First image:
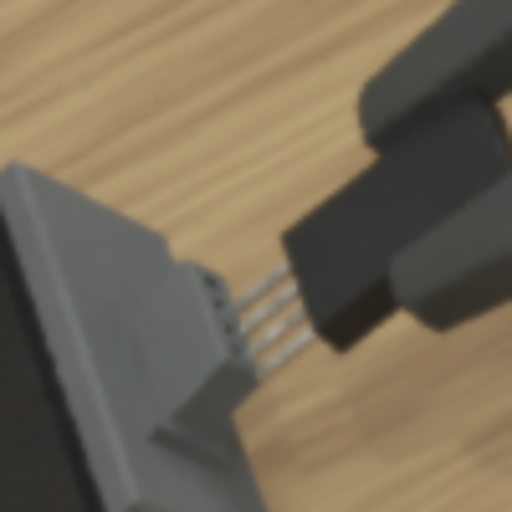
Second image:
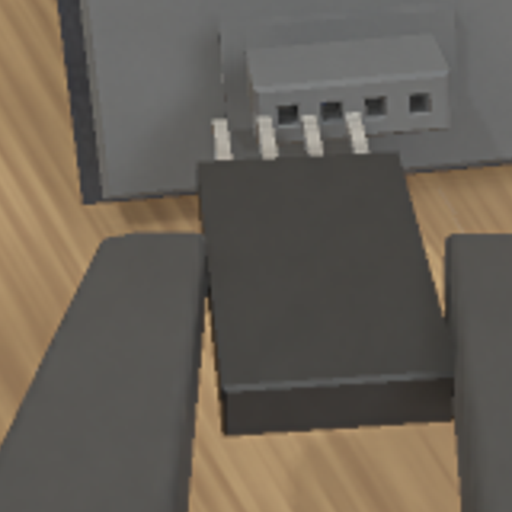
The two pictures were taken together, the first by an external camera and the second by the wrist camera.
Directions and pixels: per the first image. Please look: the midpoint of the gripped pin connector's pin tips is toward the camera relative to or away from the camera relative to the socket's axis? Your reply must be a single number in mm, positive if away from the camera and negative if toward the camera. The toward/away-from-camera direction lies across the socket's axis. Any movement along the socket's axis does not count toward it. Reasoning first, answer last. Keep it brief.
The first image: tip at (247, 343), socket at (225, 317)
The second image: tip at (286, 121), socket at (353, 110)
Let g be the gap along the axis, d the offset away from the first image's camera, and s the offset to the right in the first image
s ≈ 3.2 mm
In the first image it looks -0.4 mm out along the axis: 0.93 g + 0.38 d = -0.4
In the second image it looks -5.3 mm across the axis (right is positive): 0.61 d - 0.8 s = -5.3
Solving: g = 1.4 mm, d = -4.5 mm
So: -4.5

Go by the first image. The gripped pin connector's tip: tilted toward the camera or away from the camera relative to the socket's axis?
Toward

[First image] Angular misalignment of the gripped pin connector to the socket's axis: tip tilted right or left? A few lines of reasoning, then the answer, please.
Tip at (247, 343)
30 mm back along its center line: (490, 155)
If it were straight, that would be at (451, 128)
The difference has a component of 47.3 px right
At about 10.69 px/mm, that's 47.3 / 10.69 = 4.4 mm
Its rear end leans asin(4.4 / 30) = 8° that way, so its tip points left
So: Left

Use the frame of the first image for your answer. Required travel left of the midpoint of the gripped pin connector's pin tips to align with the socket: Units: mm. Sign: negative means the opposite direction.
3.2

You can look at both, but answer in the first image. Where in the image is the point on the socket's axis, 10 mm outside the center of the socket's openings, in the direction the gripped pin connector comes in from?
(292, 246)

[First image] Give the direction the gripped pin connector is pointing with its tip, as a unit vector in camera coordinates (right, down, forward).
[-0.78, 0.58, 0.24]

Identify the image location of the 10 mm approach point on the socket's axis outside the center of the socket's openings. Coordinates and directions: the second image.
(372, 163)

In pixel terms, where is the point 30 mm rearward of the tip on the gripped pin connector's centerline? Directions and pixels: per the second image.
(336, 384)

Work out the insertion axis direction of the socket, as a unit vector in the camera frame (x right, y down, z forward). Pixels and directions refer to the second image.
[-0.10, -0.44, 0.89]

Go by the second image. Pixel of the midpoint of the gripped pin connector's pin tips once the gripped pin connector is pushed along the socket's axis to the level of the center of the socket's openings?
(284, 114)

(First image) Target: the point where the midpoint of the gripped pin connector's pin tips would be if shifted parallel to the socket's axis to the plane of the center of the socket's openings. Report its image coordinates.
(238, 353)
